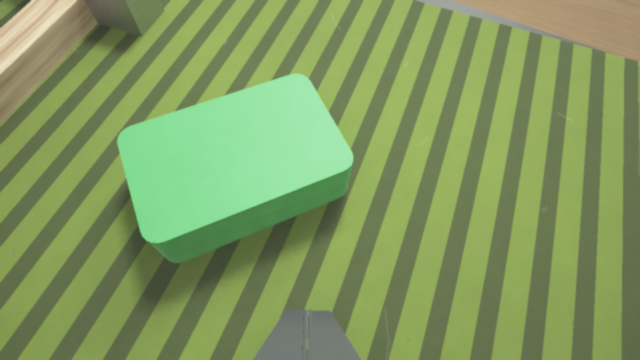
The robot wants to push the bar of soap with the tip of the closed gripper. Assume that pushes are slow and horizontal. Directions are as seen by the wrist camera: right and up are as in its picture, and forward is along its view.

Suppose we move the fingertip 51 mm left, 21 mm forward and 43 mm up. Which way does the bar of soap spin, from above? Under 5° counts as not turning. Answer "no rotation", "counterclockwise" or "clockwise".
clockwise
